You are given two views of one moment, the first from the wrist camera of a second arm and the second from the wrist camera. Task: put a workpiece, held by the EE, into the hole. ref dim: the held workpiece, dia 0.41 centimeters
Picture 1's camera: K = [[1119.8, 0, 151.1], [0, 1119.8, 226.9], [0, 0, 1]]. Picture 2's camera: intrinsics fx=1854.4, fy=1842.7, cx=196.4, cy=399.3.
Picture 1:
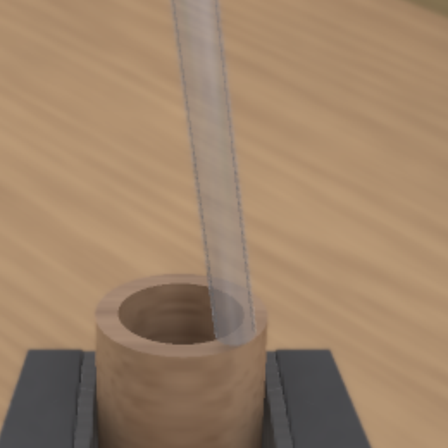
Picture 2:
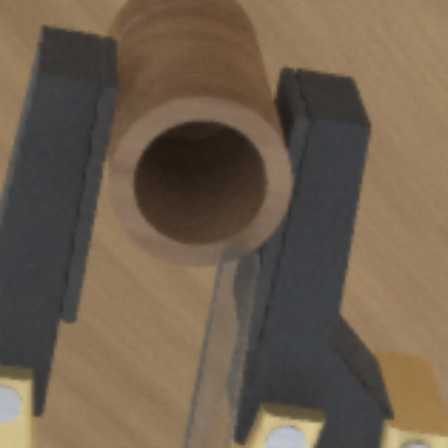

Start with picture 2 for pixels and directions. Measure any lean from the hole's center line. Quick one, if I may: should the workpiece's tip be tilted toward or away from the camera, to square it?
Away
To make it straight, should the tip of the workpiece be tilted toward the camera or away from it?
The tip should be tilted 2° away from the camera.
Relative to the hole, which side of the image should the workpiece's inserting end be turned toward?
Left
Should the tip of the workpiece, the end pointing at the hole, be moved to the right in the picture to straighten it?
No
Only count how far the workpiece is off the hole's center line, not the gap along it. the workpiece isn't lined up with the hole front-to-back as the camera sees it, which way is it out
back, away from the camera
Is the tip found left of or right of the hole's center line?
Right
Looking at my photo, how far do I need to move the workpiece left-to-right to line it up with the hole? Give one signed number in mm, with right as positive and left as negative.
-2.6 mm
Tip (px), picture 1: (235, 333)
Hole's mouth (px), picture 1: (181, 312)
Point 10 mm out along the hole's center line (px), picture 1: (182, 226)
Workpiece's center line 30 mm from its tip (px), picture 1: (200, 50)
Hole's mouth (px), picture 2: (200, 183)
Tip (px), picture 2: (239, 259)
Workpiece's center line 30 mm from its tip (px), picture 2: (211, 418)
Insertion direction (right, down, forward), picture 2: [-0.05, -0.48, 0.88]
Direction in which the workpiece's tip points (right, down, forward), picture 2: [0.10, -0.53, 0.84]
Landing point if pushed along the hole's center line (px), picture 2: (238, 253)
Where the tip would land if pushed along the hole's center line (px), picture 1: (235, 345)
